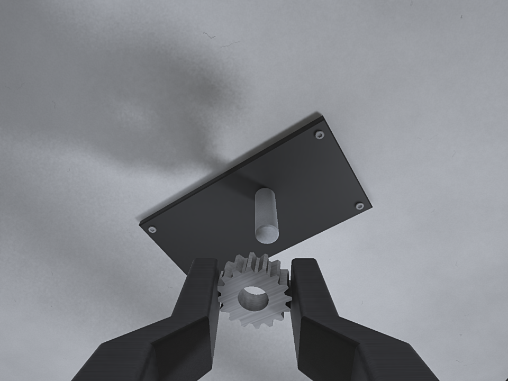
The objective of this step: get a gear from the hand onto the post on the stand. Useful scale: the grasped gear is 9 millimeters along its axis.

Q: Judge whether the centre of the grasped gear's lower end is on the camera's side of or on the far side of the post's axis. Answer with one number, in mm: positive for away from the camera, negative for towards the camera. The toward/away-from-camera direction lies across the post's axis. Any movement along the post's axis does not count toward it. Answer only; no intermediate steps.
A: +2.1
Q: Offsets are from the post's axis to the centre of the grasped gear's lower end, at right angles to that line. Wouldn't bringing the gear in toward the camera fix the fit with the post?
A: Yes
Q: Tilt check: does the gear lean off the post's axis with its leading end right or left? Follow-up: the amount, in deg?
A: 6 degrees right
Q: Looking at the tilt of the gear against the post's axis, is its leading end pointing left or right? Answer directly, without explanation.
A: Right
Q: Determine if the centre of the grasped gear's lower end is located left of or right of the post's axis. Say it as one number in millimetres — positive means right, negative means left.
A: -5.0
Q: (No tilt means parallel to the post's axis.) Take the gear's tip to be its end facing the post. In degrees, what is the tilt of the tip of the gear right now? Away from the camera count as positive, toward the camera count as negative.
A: +6°
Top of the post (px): (267, 235)
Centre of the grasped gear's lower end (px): (255, 282)
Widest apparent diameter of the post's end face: 21 px
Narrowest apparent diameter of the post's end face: 17 px
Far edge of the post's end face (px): (267, 243)
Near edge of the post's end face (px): (266, 226)
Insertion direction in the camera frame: [0.00, -0.49, 0.87]
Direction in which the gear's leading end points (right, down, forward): [0.11, -0.40, 0.91]
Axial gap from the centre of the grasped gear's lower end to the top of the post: 25.9 mm
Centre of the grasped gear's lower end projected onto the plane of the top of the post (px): (255, 239)
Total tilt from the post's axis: 8 degrees
